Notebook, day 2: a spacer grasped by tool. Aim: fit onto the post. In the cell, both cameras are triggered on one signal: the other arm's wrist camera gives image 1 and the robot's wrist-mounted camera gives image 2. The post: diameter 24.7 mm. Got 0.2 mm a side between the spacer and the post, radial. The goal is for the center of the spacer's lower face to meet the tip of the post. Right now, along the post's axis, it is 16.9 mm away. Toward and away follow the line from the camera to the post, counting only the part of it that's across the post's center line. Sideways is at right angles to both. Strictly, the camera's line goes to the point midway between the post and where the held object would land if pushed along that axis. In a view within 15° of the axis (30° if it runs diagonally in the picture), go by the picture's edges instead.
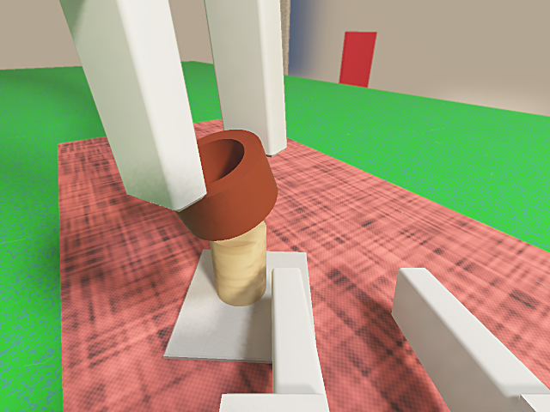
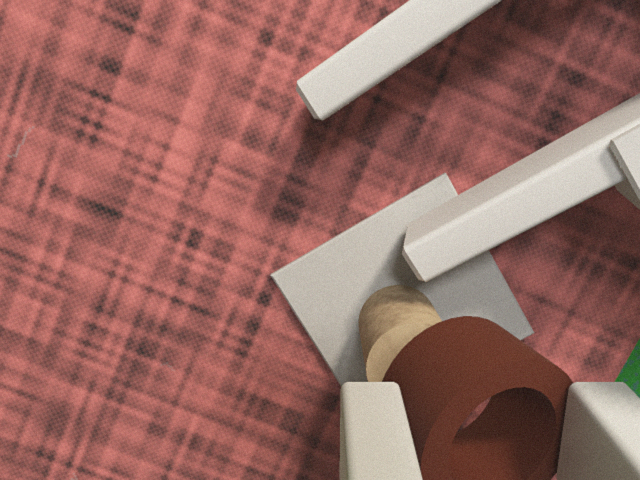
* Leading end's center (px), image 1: (231, 201)
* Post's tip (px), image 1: (237, 228)
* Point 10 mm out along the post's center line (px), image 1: (236, 208)
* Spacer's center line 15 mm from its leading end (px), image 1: (214, 171)
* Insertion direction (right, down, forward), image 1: [0.00, 0.87, 0.50]
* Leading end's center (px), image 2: (449, 390)
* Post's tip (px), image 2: (414, 368)
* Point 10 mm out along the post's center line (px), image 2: (420, 385)
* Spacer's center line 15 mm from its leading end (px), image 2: (489, 429)
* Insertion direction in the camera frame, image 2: [0.01, -0.20, 0.98]
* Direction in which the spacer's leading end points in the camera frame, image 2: [-0.34, -0.30, 0.89]
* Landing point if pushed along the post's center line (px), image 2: (435, 359)
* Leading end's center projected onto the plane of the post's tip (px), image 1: (233, 236)
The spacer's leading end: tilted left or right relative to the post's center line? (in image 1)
Right
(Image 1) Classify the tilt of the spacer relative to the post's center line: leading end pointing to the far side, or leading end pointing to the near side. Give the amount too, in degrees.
Far side, 11°
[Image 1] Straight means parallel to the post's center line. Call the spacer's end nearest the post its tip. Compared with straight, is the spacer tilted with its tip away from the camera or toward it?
It's tilted with its tip away from the camera.
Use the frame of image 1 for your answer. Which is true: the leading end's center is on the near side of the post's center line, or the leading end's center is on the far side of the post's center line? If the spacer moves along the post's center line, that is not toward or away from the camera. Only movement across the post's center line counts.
Near side
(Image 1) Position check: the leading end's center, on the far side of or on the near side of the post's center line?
Near side
